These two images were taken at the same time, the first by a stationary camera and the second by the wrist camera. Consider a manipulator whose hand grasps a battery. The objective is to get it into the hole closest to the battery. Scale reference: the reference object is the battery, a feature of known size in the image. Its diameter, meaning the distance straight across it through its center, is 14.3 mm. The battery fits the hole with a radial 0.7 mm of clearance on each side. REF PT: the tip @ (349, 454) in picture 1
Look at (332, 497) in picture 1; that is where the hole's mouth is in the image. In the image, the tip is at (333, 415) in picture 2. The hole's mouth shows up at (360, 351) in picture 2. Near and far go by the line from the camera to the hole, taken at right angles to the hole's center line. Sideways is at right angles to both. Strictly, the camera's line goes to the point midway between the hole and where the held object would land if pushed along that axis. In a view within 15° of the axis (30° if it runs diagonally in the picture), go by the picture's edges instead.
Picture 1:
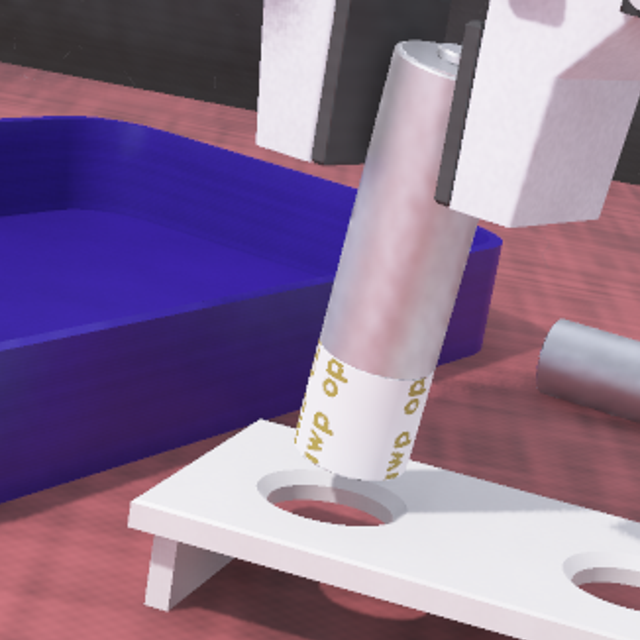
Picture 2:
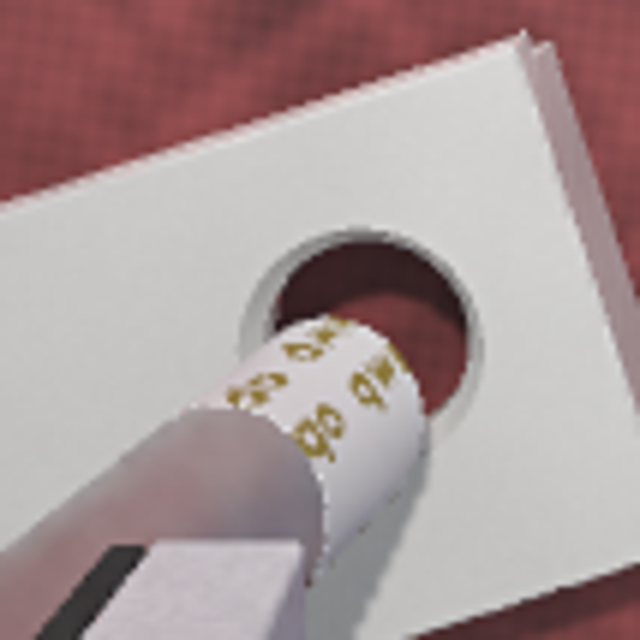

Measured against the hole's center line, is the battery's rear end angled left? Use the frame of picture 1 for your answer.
No
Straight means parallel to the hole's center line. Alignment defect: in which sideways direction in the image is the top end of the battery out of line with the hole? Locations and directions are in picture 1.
Right
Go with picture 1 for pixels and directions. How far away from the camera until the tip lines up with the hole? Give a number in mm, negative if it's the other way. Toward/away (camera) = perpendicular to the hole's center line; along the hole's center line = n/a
-1.7
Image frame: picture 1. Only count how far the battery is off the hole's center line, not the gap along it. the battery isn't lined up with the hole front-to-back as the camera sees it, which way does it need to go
forward, toward the camera
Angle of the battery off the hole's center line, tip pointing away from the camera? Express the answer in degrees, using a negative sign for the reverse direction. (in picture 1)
7
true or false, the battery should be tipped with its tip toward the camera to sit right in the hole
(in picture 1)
true
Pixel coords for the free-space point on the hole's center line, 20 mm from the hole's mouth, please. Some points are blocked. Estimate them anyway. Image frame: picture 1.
(359, 342)
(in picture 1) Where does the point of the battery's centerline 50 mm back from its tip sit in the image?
(457, 61)
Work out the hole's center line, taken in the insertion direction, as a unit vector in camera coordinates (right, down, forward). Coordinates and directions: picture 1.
[-0.20, 0.91, 0.36]
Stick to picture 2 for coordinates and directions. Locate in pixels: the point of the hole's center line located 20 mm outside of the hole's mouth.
(248, 504)
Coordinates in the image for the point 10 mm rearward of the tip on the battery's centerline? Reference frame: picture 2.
(257, 485)
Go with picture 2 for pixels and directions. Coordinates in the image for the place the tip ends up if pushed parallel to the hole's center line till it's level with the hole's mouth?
(359, 378)
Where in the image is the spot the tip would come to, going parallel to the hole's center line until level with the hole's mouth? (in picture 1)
(342, 494)
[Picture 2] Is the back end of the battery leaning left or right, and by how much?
Left, 8°
